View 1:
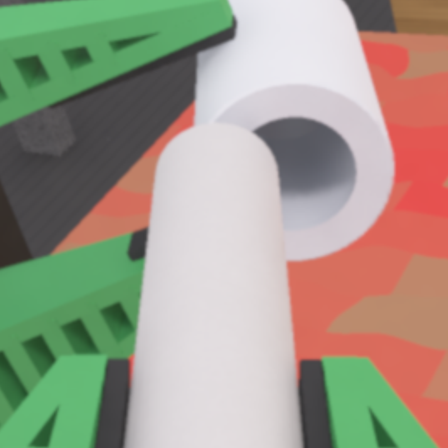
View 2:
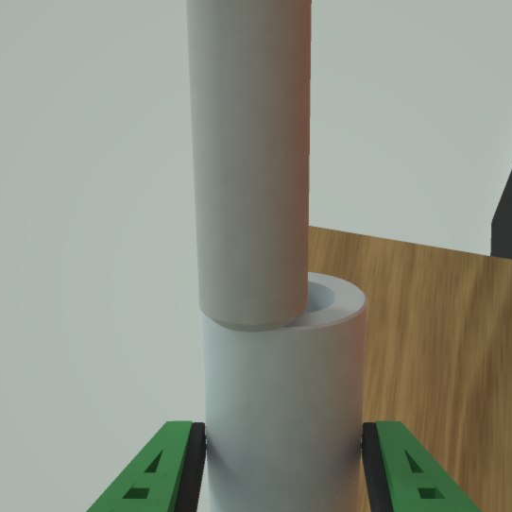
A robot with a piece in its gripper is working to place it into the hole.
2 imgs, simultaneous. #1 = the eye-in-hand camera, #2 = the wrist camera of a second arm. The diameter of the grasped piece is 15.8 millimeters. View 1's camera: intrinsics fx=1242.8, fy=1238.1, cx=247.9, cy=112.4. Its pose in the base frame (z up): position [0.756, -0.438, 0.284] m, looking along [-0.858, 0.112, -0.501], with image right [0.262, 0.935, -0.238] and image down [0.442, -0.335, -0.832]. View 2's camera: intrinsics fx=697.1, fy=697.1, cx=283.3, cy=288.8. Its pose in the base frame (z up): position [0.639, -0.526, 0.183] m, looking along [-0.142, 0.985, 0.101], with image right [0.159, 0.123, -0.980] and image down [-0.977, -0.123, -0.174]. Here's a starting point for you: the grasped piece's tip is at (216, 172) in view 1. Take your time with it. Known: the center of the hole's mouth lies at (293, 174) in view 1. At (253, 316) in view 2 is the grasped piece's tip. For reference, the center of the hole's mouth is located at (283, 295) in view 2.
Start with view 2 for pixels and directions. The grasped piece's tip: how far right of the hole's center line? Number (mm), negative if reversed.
-4.6

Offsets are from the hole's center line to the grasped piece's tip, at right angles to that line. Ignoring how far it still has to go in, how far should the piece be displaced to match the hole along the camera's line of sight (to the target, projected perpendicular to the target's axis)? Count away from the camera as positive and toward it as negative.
+8.9 mm
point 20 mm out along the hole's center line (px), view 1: (302, 249)

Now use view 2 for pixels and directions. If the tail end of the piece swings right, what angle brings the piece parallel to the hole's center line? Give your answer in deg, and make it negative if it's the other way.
0
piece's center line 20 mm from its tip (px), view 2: (251, 181)
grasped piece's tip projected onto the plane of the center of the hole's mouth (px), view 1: (216, 171)
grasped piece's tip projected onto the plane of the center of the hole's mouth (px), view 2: (253, 317)
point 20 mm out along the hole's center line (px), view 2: (283, 170)
